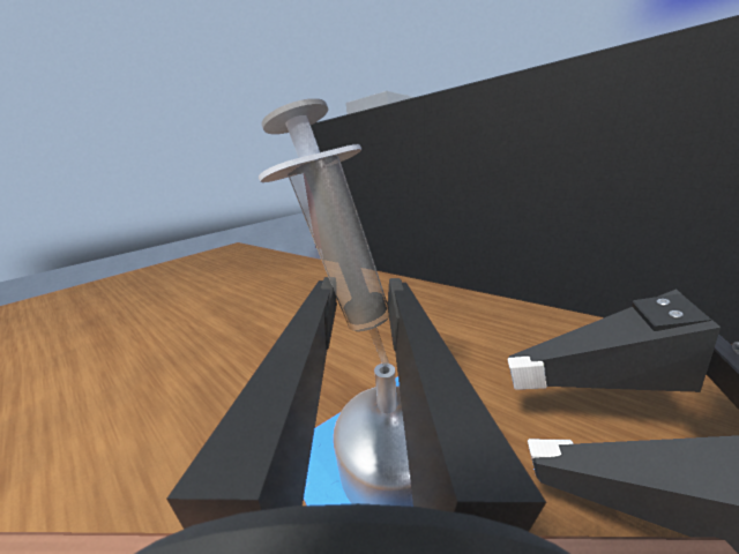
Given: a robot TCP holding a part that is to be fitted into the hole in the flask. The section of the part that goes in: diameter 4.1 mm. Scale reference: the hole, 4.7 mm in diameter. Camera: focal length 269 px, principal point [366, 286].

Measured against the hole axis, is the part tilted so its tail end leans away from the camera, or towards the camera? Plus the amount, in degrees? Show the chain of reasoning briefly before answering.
If it were straight, the part would be seen about 50° from end-on
It's seen about 56° from end-on
Its tail end leans 56 - 50 = 6° away from the camera, so its tip points towards the camera
So: 6 degrees away
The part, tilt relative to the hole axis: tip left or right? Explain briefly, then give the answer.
Tip at [385, 363]
50 mm back along its center line: [348, 263]
If it were straight, that would be at [378, 260]
The difference has a component of 30.2 px left
At about 2.54 px/mm, that's 30.2 / 2.54 = 11.9 mm
Its tail end leans asin(11.9 / 50) = 14° that way, so its tip points right
So: right
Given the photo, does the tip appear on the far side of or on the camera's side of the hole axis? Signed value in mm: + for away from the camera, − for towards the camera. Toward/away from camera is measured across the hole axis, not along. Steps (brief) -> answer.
Tip at [385, 363], hole at [384, 370]
Gap along the axis ≈ 0.6 mm
Pushed straight in, it lands at [385, 364]
Its miss has a component of 5.9 px away from the camera
Scale that way ≈ 1.51 px/mm
Offset = 5.9 / 1.51 = 3.9 mm
So: 3.9
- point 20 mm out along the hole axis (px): [381, 332]
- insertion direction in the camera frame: [0.09, 0.91, 0.41]
